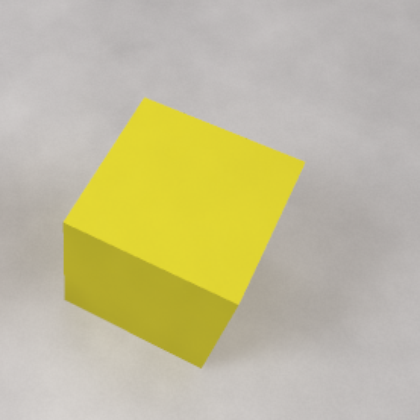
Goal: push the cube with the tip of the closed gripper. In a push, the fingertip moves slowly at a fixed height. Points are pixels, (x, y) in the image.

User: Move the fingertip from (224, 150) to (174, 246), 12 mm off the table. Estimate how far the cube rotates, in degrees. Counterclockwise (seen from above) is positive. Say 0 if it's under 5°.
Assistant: 0
